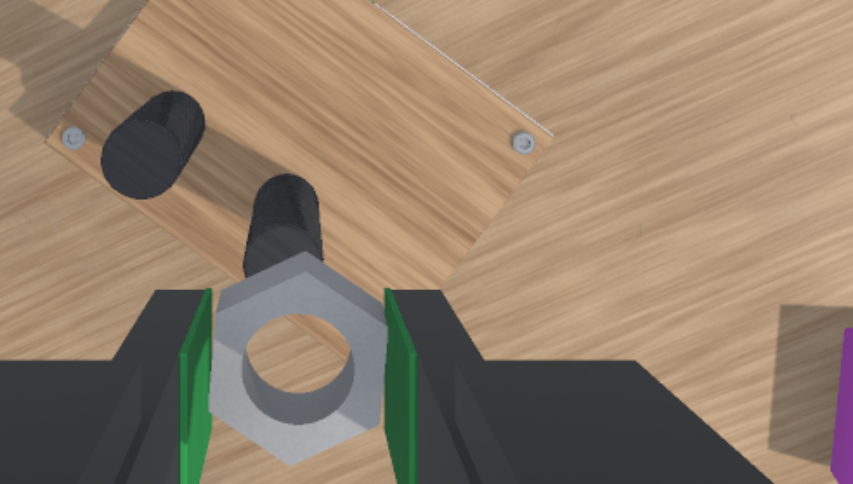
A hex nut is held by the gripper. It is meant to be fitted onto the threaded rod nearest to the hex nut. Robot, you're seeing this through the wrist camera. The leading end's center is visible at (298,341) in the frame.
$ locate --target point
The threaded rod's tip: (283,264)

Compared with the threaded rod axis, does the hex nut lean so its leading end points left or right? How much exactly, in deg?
0°
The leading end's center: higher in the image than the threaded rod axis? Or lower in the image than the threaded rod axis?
lower
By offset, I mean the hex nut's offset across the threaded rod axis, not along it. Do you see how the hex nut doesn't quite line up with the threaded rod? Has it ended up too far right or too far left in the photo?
It's ended up too far right.
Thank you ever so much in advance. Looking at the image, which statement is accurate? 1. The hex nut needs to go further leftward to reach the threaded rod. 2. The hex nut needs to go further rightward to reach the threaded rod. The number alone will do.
1
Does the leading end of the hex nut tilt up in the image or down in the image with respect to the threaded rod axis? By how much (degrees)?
0°
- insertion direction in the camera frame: [0.00, -0.07, 1.00]
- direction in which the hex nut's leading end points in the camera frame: [0.00, -0.07, 1.00]
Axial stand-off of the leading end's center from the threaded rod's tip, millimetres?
Can't tell exactly when looking along the axis: probably 24 to 49 mm. A side view would help.
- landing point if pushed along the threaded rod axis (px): (298,276)
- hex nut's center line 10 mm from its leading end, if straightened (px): (298,361)
